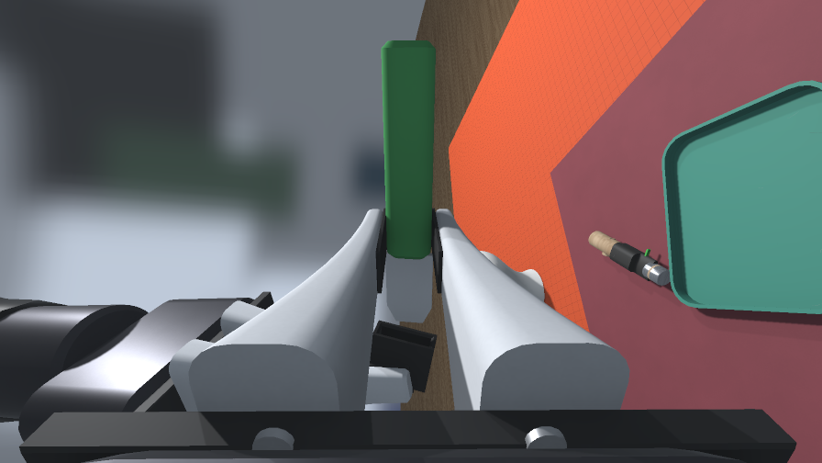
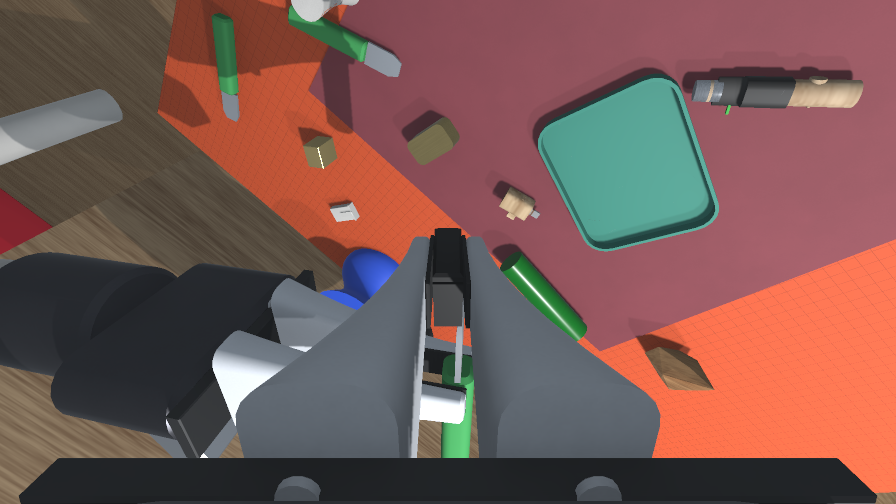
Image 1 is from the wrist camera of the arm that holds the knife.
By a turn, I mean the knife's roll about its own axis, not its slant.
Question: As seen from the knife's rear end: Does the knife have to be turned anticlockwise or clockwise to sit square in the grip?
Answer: Anticlockwise
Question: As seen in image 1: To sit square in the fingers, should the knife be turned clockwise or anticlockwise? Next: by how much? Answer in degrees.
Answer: Anticlockwise, 7°
